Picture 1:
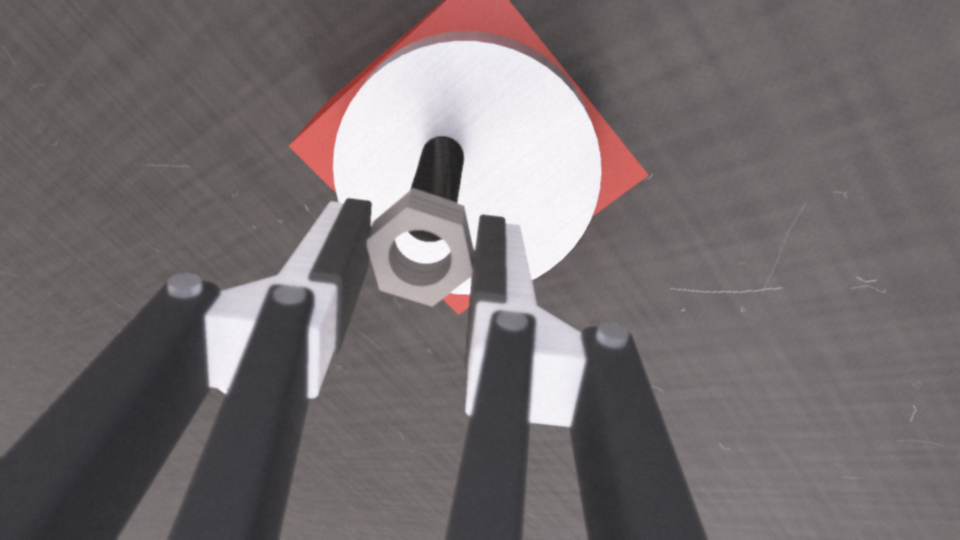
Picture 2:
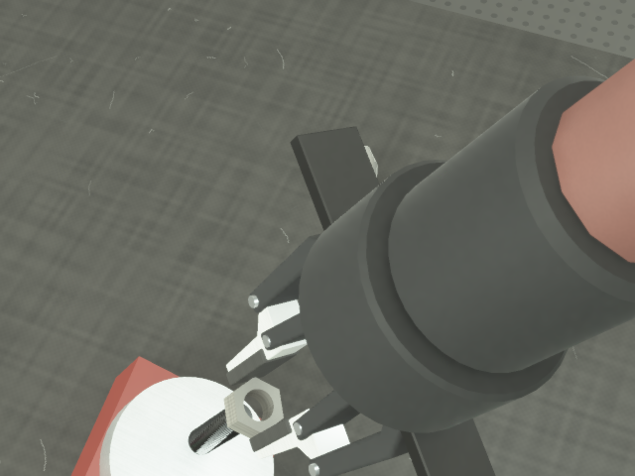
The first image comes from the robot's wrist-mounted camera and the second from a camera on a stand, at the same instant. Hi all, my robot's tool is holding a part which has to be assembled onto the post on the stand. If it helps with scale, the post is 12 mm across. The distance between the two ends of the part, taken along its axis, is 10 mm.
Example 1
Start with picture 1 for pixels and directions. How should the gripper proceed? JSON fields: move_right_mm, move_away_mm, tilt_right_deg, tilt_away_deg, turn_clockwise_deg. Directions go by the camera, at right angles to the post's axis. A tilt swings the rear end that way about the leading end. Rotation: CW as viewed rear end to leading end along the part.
{"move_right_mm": -0.1, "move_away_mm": -0.1, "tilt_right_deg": 0, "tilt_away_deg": 0, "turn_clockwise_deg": 0}

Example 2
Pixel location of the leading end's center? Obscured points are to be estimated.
(424, 236)

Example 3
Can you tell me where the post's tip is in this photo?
(428, 219)

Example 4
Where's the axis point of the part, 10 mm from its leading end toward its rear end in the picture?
(420, 258)

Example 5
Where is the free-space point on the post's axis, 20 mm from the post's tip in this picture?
(418, 261)

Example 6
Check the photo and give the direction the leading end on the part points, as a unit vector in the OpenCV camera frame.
[0.02, -0.46, 0.89]

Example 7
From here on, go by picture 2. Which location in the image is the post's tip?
(239, 416)

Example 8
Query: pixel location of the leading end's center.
(248, 411)

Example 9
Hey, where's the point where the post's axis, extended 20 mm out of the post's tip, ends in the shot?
(260, 403)

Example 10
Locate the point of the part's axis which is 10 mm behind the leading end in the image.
(258, 405)

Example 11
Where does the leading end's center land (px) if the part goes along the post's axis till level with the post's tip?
(239, 417)

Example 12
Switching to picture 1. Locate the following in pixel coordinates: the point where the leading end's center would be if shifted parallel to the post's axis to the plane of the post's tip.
(428, 219)
